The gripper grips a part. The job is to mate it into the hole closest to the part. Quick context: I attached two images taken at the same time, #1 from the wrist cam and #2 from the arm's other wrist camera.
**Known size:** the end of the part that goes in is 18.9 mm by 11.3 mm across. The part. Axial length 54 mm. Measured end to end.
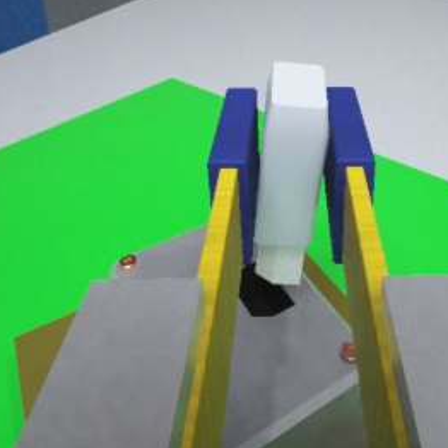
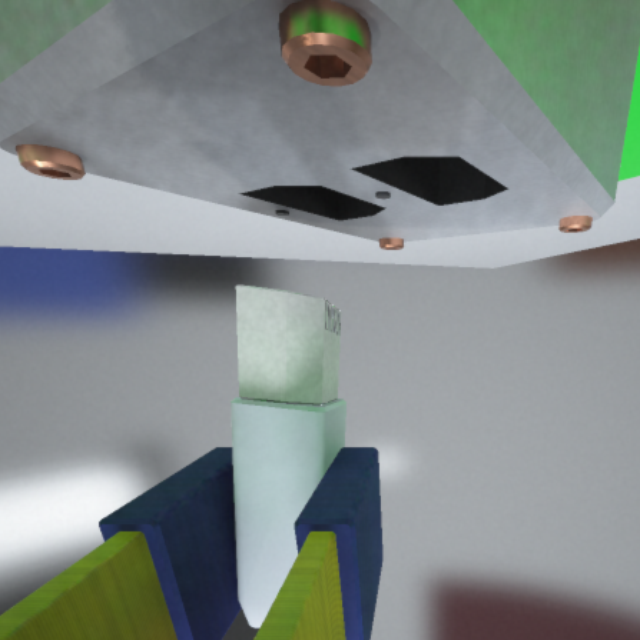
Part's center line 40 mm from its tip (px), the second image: [294, 537]
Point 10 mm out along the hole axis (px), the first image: [257, 261]
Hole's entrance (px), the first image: [259, 289]
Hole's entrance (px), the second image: [324, 203]
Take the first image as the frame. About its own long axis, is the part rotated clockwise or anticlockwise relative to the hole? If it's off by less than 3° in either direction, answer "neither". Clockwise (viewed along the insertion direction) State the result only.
Clockwise
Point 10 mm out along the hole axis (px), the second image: [330, 283]
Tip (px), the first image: [277, 253]
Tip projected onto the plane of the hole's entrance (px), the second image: [286, 204]
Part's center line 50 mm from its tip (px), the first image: [297, 98]
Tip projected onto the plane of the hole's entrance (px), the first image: [278, 287]
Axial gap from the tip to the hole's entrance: 12.2 mm
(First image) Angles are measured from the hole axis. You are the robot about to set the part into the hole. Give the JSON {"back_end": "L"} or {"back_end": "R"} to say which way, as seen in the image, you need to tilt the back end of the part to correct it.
{"back_end": "L"}
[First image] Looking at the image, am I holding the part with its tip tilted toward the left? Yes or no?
Yes
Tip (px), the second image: [297, 300]
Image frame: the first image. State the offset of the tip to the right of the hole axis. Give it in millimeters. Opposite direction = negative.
5.5
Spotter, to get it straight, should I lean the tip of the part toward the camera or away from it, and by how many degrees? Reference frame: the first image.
Toward the camera, 7°
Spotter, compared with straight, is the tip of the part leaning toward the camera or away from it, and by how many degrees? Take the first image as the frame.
Away from the camera, 7°
